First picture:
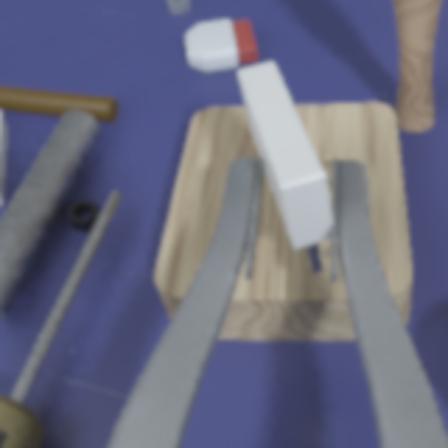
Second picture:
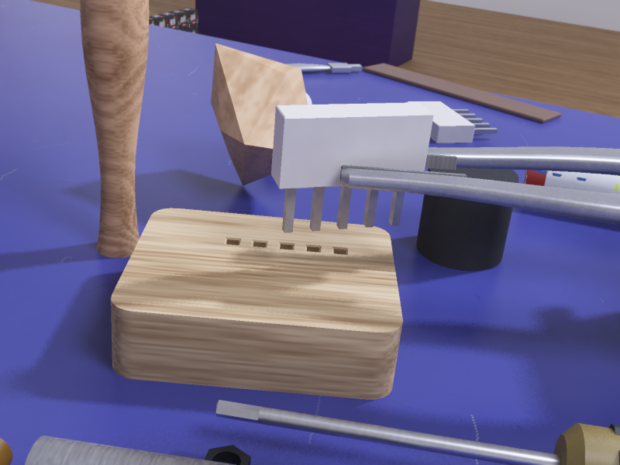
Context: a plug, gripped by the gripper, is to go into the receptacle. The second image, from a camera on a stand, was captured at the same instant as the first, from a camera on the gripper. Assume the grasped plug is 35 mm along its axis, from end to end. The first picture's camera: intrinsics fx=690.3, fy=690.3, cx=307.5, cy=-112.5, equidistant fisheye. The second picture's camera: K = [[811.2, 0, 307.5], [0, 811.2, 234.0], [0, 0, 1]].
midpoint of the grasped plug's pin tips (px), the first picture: (297, 221)
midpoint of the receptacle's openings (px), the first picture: (330, 204)
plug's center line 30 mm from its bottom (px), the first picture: (279, 134)
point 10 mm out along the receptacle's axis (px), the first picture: (328, 179)
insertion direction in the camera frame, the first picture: [0.06, 0.92, 0.38]
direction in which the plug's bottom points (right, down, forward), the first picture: [0.12, 0.92, 0.38]
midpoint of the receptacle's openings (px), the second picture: (286, 246)
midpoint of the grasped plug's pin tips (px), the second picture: (341, 227)
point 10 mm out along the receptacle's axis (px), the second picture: (288, 215)
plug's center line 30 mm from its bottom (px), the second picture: (353, 127)
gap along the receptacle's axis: 11.1 mm
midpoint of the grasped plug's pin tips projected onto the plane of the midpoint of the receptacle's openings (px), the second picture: (337, 261)
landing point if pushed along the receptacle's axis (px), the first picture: (301, 247)

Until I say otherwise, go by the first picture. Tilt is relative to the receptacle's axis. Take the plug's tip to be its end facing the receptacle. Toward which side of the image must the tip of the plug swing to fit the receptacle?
Left

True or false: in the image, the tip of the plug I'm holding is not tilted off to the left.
True

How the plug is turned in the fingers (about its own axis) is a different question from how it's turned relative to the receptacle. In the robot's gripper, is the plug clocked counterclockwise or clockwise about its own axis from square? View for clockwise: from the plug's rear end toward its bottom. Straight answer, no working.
counterclockwise

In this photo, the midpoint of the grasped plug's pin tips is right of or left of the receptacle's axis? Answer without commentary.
left

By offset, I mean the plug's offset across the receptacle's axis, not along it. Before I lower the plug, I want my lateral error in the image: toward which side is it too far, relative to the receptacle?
The left.

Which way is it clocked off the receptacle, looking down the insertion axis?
Counterclockwise

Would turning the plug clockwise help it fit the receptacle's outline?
Yes.

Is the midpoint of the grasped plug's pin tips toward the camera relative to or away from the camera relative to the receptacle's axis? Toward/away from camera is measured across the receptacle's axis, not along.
toward

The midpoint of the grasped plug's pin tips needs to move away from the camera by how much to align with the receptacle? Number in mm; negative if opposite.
14.6

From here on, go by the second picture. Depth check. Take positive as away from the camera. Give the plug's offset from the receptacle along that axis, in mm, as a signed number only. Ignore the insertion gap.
-7.1

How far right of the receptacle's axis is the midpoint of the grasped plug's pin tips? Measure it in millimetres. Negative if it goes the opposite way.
15.5

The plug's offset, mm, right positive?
15.5 mm
